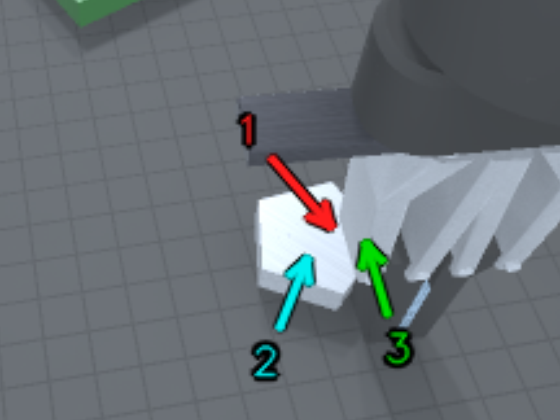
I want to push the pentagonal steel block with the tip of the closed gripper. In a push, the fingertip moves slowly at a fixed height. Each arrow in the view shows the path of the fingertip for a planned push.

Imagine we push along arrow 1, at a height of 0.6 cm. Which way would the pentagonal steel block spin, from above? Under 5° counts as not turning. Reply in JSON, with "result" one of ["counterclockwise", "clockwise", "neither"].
{"result": "clockwise"}
